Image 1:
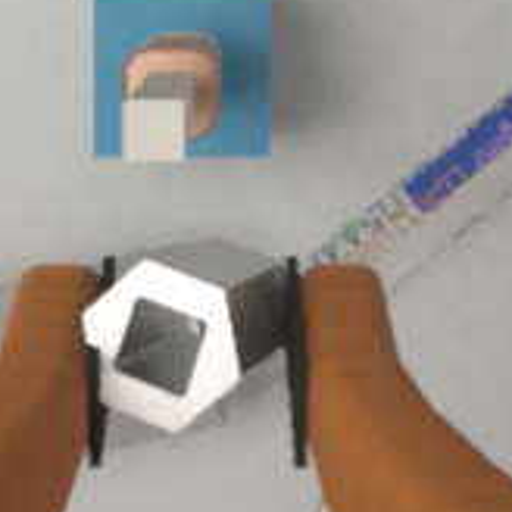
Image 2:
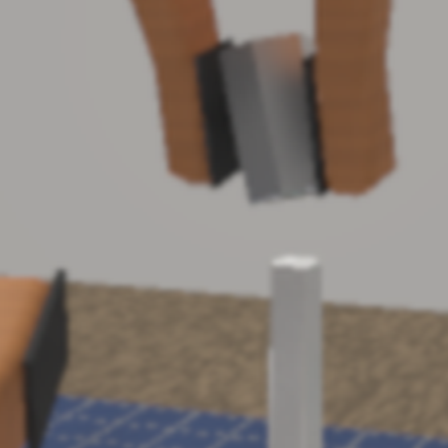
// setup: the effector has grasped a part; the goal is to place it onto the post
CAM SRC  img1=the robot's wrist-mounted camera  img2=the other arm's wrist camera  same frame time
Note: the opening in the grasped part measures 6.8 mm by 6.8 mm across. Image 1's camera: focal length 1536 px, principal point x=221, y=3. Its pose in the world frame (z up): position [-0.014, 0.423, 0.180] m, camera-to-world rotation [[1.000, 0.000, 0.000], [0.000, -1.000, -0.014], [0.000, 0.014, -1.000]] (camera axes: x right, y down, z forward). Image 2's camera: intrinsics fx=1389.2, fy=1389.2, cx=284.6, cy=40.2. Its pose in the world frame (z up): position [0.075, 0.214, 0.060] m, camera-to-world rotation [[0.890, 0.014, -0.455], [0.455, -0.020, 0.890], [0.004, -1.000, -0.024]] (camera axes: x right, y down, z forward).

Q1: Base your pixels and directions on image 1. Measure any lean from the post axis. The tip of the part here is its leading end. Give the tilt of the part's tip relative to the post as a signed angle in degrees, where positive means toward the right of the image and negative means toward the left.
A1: +15°

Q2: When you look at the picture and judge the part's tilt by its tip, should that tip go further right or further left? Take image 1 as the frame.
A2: The tip should go further left.

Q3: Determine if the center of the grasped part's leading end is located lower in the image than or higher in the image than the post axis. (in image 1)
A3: Lower

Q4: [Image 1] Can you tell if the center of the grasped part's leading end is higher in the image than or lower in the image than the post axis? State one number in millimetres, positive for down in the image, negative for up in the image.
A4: 15.9

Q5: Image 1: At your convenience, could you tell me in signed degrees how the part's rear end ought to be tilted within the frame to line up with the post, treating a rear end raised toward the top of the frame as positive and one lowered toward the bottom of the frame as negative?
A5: -4°

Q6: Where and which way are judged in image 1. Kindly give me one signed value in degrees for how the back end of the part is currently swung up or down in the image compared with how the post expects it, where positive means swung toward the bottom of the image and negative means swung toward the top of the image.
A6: -4°

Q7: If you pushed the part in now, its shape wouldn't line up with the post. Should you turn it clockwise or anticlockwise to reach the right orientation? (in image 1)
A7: Turn it anticlockwise.
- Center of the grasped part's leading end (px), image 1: x=230, y=308
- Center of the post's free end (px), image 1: x=154, y=130
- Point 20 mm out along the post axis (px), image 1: x=144, y=152
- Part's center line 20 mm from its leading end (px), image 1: x=169, y=341
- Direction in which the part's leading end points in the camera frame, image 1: [0.26, 0.06, 0.96]
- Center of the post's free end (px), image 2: x=296, y=261
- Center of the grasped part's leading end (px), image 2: x=296, y=196
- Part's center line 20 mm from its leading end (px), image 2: x=269, y=60
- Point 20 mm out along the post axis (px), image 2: x=296, y=134
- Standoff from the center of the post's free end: 12.7 mm
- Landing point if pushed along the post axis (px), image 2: x=295, y=284
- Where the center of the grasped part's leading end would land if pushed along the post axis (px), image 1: x=229, y=282
